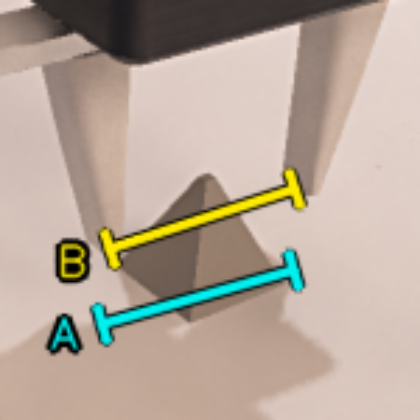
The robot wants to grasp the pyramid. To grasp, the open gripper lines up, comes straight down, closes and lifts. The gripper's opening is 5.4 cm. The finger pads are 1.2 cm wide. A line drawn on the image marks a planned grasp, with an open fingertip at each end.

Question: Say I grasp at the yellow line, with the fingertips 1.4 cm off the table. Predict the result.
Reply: It's held firmly, and lifts cleanly.
